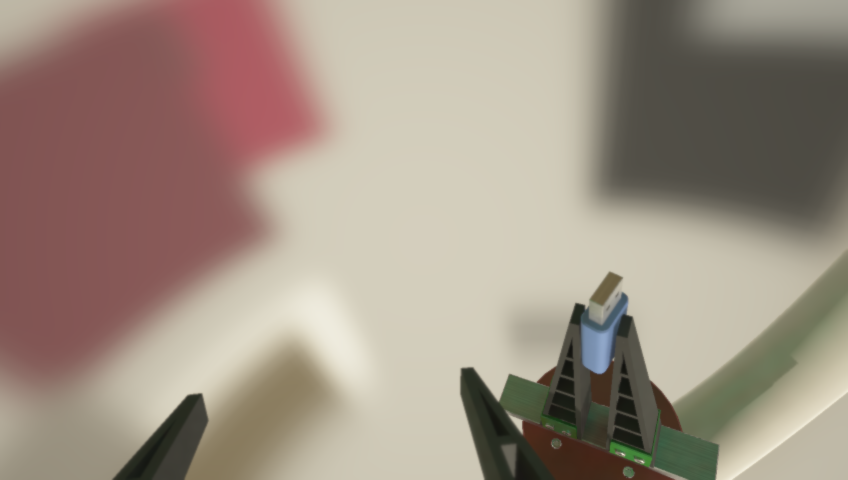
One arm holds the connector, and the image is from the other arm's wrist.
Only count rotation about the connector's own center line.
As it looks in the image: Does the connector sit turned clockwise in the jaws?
Yes

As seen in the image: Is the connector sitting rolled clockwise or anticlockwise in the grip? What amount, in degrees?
Clockwise, 16 degrees
